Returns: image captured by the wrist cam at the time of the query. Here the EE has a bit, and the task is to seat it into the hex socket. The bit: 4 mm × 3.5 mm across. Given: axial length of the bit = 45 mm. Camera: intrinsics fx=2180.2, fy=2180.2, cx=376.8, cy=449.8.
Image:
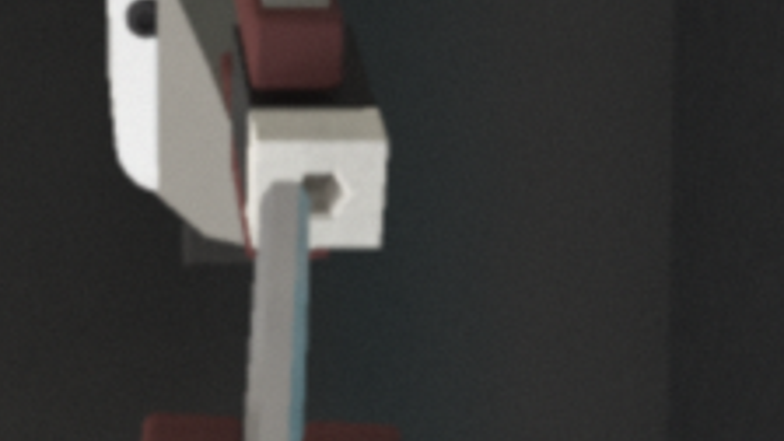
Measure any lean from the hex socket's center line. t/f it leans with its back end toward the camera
false

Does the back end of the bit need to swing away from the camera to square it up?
No

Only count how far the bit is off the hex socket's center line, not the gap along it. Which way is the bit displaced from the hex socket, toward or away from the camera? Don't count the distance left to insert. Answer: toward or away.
toward

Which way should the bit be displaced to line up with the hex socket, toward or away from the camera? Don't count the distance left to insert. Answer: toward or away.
away

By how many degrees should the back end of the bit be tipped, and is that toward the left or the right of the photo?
9°, toward the right.

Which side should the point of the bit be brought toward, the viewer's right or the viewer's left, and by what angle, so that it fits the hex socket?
The viewer's left, 9°

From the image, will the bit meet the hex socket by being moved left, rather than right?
No
